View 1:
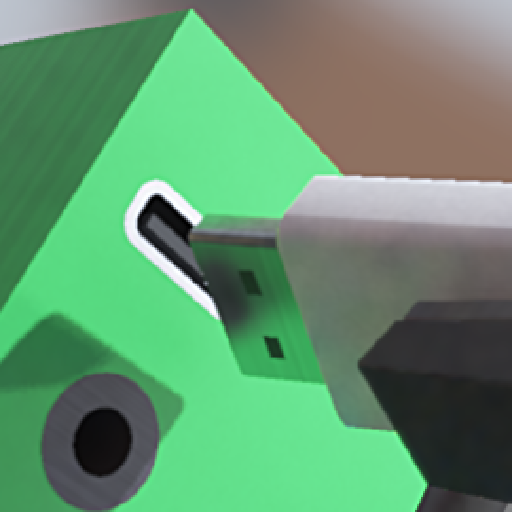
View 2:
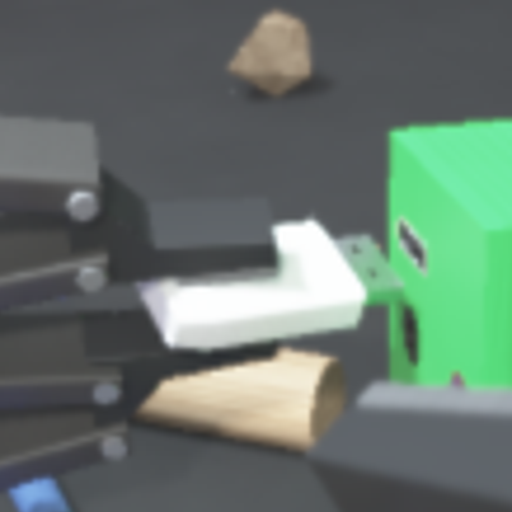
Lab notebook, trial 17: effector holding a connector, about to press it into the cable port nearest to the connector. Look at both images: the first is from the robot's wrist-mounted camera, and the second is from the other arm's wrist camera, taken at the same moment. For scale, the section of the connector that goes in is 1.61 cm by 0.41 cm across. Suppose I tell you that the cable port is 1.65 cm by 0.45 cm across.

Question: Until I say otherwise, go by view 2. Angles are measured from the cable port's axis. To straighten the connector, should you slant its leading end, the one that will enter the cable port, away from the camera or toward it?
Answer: toward

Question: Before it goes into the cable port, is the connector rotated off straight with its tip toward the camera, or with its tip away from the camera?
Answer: It's rotated with its tip away from the camera.

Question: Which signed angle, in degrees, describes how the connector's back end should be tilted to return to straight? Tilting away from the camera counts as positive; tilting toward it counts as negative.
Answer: +15°

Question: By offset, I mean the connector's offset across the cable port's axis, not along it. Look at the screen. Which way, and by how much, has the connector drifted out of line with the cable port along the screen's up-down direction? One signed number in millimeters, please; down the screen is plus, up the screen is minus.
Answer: +3.5 mm

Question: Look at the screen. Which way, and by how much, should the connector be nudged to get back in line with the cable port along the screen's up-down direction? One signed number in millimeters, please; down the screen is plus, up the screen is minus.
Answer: -3.5 mm

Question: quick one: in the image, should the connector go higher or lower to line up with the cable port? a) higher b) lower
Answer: a

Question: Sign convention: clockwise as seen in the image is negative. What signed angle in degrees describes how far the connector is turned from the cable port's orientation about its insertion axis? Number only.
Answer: -18

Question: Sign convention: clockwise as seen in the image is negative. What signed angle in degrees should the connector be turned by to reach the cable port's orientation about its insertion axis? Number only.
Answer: 18

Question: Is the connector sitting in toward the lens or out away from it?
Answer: out
